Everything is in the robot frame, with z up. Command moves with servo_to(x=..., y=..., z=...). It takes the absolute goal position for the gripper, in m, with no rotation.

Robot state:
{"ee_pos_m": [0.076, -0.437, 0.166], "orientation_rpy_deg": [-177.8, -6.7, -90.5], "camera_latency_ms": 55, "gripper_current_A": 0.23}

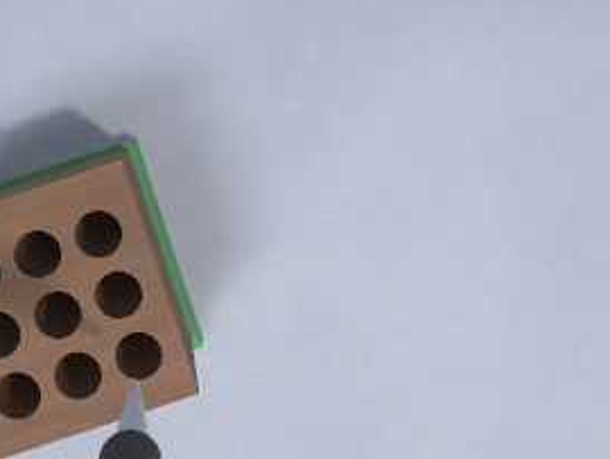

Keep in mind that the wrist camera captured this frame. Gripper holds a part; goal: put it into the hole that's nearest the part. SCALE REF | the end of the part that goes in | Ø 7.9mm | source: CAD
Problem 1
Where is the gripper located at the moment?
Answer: [0.076, -0.437, 0.166]
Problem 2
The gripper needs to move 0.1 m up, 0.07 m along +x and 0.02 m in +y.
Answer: servo_to(x=0.146, y=-0.417, z=0.266)
